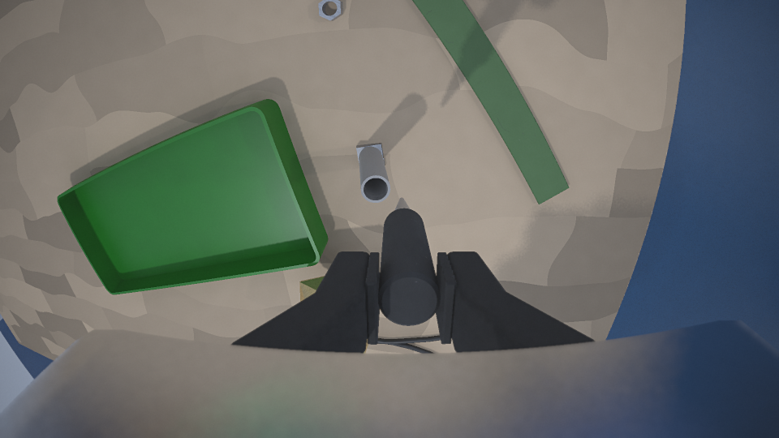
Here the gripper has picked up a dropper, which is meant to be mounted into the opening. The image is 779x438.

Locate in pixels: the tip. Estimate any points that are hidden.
(401, 199)
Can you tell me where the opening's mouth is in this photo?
(375, 189)
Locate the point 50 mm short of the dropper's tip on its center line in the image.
(404, 234)
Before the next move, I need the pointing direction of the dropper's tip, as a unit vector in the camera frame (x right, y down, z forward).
[0.01, -0.30, 0.95]
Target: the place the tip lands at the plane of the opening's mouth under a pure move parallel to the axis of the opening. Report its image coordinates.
(399, 193)
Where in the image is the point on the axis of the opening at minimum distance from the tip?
(376, 195)
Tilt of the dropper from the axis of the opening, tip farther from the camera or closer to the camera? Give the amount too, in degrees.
farther, 11°
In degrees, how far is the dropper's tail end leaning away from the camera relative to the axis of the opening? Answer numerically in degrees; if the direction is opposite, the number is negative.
-11
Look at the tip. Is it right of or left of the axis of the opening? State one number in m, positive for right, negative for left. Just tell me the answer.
0.011
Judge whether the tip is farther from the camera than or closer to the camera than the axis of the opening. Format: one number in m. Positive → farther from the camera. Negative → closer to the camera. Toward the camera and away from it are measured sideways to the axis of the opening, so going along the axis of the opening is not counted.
0.005
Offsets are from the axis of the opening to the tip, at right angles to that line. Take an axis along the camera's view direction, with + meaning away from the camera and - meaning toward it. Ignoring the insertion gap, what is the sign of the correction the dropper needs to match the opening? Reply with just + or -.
-
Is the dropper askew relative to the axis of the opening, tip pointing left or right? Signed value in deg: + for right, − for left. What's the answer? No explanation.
4
